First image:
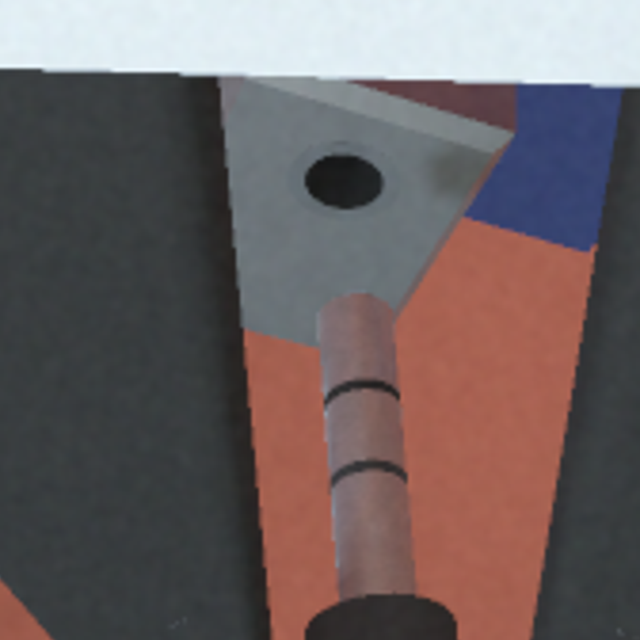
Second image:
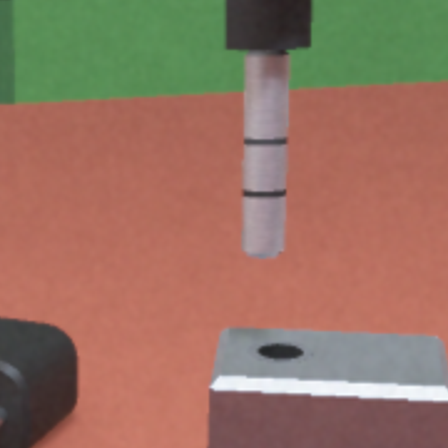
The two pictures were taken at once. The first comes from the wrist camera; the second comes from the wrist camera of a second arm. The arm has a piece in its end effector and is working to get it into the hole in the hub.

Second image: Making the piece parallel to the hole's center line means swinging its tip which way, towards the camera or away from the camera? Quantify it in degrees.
6 degrees away
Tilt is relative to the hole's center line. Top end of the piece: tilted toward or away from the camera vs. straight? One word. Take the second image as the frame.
away
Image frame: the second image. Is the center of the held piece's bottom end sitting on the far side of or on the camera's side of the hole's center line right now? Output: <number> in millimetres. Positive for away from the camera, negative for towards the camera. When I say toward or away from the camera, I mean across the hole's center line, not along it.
0.4
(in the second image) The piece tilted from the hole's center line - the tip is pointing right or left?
right
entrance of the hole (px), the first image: (344, 181)
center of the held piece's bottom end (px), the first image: (354, 307)
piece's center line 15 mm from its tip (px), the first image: (367, 464)
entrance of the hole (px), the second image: (280, 351)
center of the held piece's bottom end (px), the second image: (263, 255)
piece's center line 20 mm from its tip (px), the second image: (266, 119)
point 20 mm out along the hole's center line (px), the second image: (287, 224)
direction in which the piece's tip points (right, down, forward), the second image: [0.03, 0.95, 0.31]
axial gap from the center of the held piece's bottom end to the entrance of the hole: 15.0 mm
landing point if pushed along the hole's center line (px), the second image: (258, 350)
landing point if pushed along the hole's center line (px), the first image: (360, 158)
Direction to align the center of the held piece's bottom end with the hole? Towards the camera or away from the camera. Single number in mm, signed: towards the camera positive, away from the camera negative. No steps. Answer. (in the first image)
-3.1
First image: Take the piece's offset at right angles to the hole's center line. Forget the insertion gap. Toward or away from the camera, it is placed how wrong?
Too much toward the camera
